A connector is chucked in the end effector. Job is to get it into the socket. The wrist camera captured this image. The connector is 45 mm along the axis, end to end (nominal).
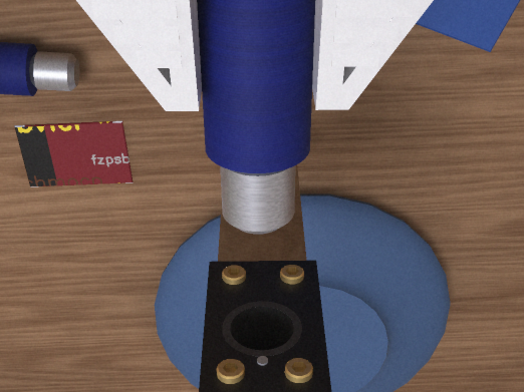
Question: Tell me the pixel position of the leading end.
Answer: (258,219)

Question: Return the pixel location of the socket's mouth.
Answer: (262,327)

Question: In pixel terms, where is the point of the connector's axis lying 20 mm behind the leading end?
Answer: (257,112)

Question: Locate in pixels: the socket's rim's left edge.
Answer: (230,328)

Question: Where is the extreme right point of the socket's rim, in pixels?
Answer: (293,327)

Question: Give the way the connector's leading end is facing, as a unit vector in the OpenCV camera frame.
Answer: [0.00, 0.83, 0.56]

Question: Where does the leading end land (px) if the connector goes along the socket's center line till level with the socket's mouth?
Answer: (259,338)

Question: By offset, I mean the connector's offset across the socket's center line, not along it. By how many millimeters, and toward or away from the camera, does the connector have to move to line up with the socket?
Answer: 3.0 mm away from the camera.
